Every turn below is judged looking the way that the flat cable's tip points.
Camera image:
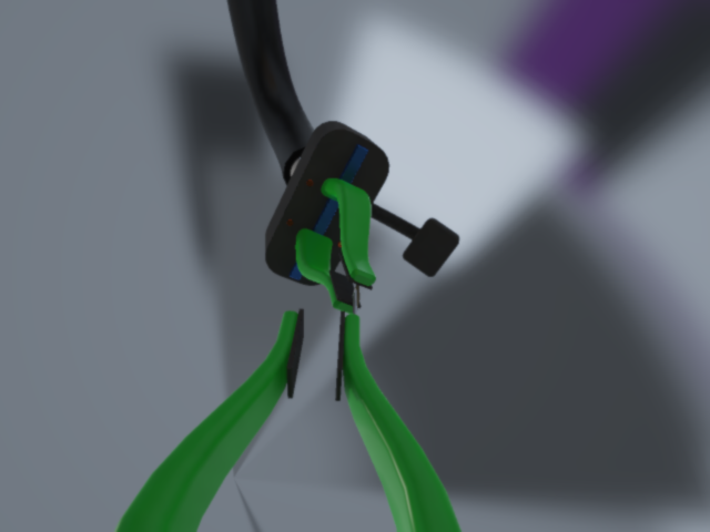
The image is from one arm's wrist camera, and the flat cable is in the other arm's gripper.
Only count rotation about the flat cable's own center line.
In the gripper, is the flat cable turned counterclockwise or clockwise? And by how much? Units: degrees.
30.6° clockwise
